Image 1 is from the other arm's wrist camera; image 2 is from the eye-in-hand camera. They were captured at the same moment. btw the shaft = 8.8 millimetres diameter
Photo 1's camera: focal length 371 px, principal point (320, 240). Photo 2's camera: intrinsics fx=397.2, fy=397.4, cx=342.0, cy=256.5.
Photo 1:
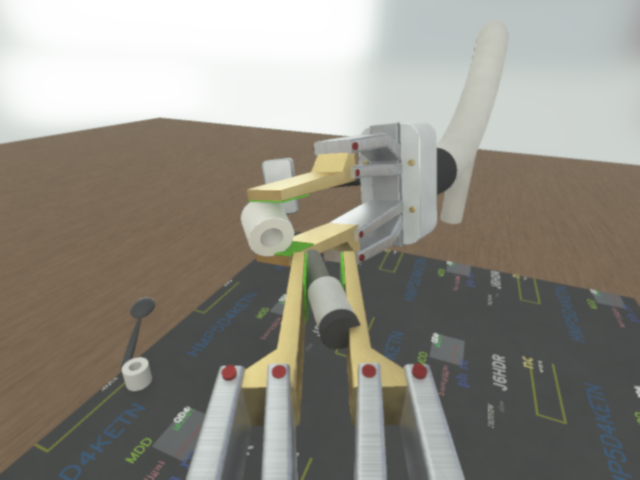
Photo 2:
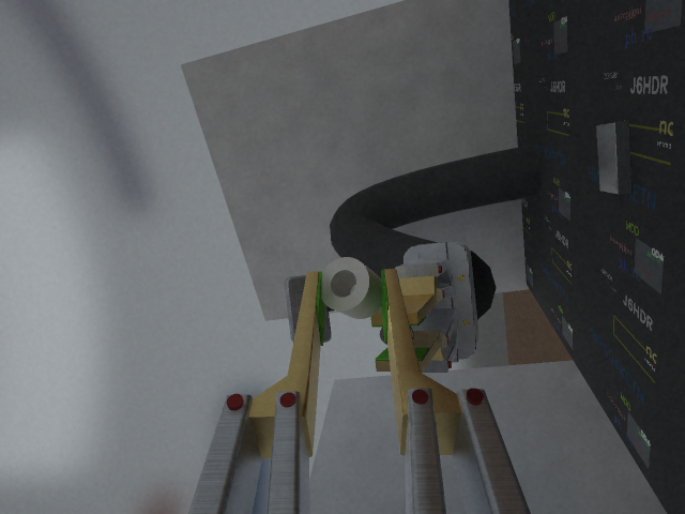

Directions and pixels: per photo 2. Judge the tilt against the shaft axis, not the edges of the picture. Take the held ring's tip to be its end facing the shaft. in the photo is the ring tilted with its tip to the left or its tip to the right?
right
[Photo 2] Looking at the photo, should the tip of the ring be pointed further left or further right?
It should be pointed further left.
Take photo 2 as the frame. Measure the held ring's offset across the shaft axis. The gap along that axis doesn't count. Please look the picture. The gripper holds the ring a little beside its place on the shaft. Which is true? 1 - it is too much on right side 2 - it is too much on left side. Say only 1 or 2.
2
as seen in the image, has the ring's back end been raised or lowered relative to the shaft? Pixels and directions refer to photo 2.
it's been raised.
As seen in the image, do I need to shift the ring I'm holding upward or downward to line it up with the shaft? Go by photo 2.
downward
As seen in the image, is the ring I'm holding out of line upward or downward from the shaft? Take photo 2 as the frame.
upward
